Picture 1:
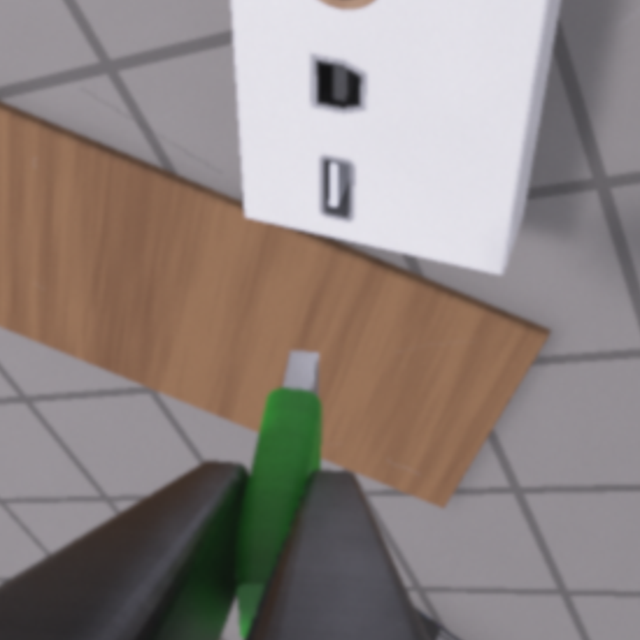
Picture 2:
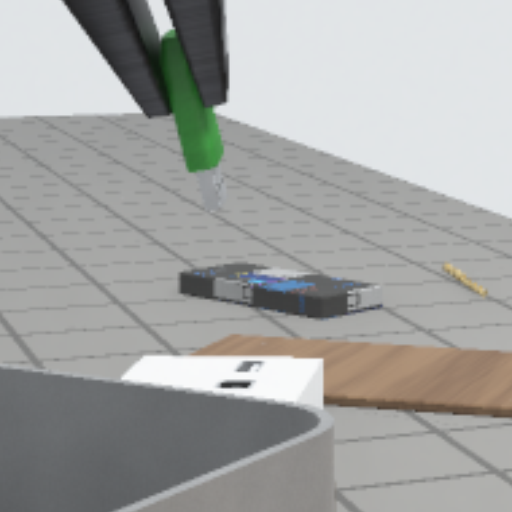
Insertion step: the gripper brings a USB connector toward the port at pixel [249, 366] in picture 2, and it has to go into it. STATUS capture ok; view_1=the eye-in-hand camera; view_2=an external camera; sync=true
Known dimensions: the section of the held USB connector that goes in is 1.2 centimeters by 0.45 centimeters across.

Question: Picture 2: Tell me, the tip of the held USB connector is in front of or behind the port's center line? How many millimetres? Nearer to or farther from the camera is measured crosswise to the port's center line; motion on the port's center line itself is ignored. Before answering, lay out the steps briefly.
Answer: Picture 2: tip at [216, 204], port at [249, 366]
Picture 1: tip at [304, 380], port at [337, 189]
Let g be the gap along the axis, d the offset away from picture 2's camera, and s the offset to the right in picture 2
s ≈ -8.3 mm
In picture 2 it looks 43.4 mm out along the axis: 0.98 g + 0.22 d = 43.4
In picture 1 it looks 8.4 mm across the axis (right is positive): 0.49 d - 0.87 s = 8.4
Solving: g = 43.7 mm, d = 2.4 mm
=> 2.4 mm behind
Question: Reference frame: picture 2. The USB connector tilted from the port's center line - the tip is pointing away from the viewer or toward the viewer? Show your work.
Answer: If it were straight, the USB connector would be seen about 82° from end-on
It's seen about 76° from end-on
Its back end leans 82 - 76 = 6° toward the viewer, so its tip points away from the viewer
=> away
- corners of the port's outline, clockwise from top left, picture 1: [324, 158], [350, 164], [349, 218], [323, 213]
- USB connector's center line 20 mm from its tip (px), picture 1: [288, 468]
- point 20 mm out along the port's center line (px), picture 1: [301, 263]
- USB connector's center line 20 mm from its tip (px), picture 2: [199, 134]
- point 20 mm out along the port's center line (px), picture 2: [249, 293]
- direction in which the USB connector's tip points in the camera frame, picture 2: [0.18, 0.95, 0.26]
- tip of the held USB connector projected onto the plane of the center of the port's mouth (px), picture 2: [218, 365]
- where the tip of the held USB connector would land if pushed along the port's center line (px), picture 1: [383, 202]
